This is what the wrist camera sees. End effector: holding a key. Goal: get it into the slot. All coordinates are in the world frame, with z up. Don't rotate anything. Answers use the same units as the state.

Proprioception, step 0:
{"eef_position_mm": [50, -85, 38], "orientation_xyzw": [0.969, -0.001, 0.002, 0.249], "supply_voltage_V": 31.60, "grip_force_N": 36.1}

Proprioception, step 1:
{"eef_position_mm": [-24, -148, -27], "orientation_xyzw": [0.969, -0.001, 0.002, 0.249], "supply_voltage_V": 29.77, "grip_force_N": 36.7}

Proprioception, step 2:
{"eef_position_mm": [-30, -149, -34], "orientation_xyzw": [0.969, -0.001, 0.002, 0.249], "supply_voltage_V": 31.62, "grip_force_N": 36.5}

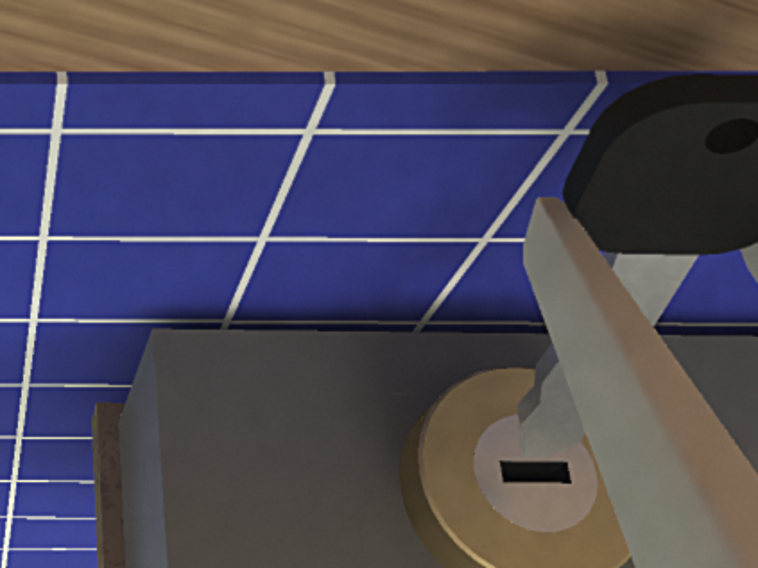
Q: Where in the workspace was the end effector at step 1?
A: [-24, -148, -27]
